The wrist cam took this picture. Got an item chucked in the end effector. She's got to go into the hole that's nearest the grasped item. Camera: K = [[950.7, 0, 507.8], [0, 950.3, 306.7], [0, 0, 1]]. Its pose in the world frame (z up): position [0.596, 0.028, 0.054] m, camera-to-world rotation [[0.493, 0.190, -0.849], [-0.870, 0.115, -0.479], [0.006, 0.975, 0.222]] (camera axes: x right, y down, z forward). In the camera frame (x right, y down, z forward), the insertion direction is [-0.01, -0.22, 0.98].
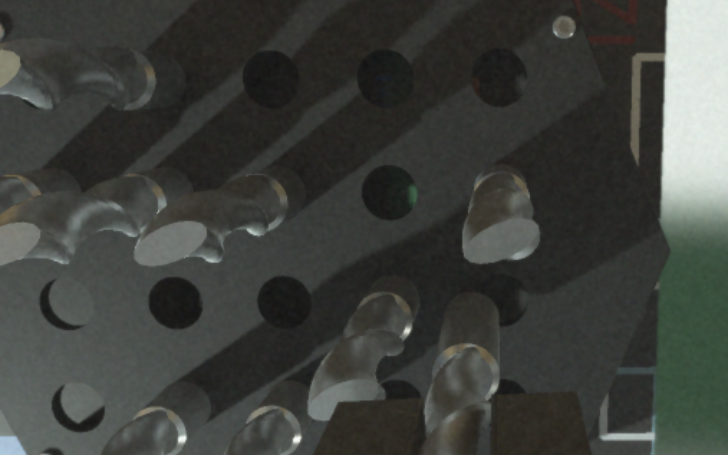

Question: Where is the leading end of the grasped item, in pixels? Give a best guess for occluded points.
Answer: (471, 317)
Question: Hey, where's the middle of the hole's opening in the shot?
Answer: (501, 300)
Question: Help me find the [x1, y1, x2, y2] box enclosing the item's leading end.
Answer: [449, 296, 493, 338]
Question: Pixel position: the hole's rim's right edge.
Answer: (528, 300)
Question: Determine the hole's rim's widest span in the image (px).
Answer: 54 px
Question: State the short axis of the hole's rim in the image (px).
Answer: 52 px
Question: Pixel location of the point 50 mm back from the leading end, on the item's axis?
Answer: (464, 387)
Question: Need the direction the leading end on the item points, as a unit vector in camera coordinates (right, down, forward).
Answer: [-0.01, -0.24, 0.97]
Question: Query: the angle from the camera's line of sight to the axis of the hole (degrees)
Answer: 12 degrees
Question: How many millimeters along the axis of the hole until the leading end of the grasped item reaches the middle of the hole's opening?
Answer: Hard to tell when looking along the axis: about 0 to 17 mm. A side view would help.
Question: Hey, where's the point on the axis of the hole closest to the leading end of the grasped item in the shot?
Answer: (501, 308)
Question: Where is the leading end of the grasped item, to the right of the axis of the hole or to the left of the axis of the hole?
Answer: left
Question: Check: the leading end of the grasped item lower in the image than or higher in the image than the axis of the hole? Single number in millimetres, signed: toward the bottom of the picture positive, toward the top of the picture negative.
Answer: 2.0
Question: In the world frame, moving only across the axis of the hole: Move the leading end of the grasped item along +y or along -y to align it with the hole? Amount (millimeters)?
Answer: -y, 6.0 mm
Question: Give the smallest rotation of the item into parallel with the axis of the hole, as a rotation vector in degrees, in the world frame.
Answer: [-1, 1, 0]
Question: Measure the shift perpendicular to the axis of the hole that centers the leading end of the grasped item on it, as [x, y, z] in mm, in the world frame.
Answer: [3.3, -6.0, -1.9]
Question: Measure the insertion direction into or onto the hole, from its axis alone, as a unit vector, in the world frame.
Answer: [-0.87, -0.48, 0.00]
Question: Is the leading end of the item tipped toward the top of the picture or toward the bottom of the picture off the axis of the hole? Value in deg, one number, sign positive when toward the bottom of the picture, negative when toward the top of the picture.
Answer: -1
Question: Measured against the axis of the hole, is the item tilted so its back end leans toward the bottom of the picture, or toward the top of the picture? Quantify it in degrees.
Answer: down, 1 degree
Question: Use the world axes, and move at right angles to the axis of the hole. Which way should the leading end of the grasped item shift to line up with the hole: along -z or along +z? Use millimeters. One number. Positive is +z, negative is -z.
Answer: -1.9
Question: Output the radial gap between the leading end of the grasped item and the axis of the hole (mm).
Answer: 7.2 mm
